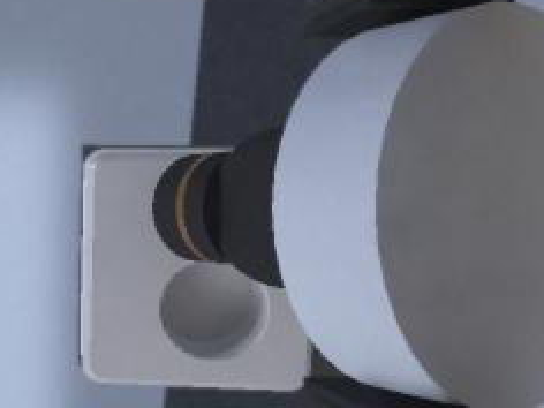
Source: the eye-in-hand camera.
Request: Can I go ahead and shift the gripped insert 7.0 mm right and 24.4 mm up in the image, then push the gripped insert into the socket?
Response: No. That move goes the wrong way. Swing the gripped insert's back end 31 degrees left and 8 degrees down in the image, pivoting on its leading end. Move the gripped insert 7.0 mm right and 24.4 mm down in the image. Then guide it straight in.
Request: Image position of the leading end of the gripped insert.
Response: [192, 207]
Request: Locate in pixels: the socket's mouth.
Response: [214, 309]
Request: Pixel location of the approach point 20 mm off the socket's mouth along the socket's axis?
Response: [234, 336]
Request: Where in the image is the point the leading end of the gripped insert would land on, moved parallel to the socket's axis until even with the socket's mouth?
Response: [187, 203]
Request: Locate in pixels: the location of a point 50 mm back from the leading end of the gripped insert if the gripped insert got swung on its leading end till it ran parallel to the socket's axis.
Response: [252, 254]
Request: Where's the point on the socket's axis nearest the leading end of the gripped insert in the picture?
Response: [219, 316]
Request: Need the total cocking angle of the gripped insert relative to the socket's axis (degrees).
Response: 33 degrees
